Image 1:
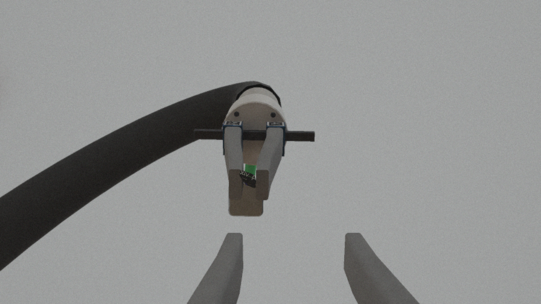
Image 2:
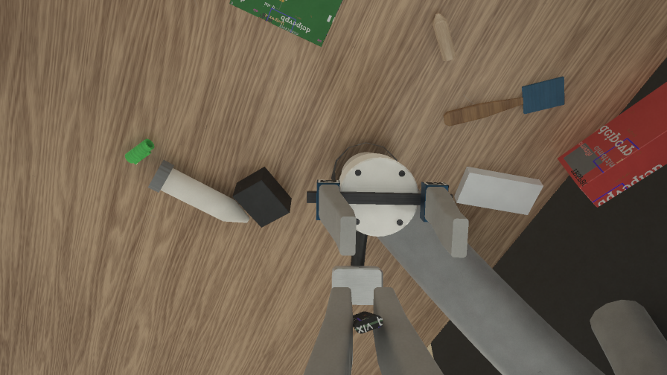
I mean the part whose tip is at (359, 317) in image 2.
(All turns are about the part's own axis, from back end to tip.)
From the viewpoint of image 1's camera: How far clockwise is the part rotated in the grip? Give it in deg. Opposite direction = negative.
20
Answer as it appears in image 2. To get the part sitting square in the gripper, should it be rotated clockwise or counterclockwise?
Clockwise
